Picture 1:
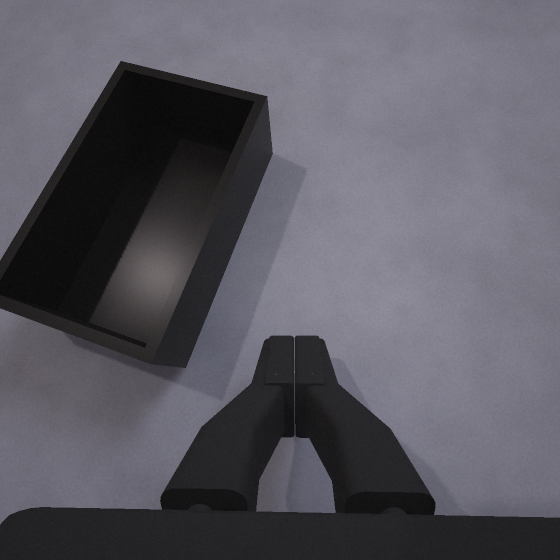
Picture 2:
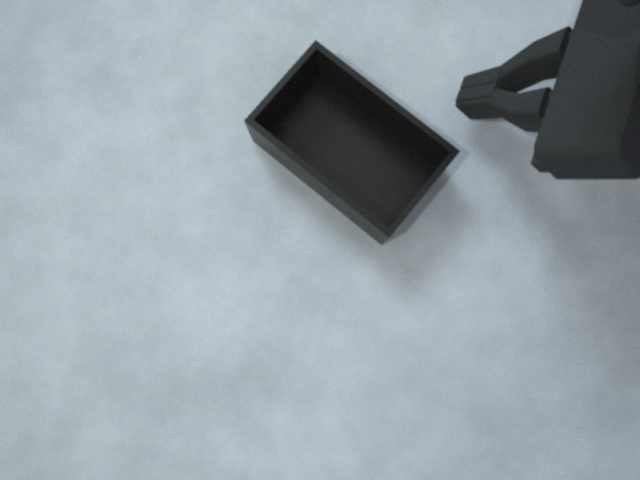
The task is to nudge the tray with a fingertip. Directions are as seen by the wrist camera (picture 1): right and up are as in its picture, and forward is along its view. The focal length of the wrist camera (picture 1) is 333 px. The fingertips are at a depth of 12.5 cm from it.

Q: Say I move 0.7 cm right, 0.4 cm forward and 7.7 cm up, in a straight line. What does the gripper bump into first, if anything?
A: Nothing
